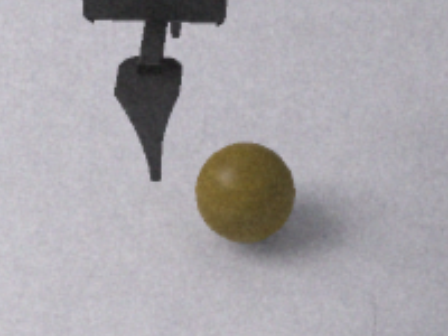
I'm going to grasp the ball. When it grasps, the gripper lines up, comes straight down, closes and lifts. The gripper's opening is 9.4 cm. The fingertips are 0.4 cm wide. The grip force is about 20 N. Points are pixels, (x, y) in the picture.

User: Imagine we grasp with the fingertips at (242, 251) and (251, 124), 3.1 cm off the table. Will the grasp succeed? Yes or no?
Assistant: Yes
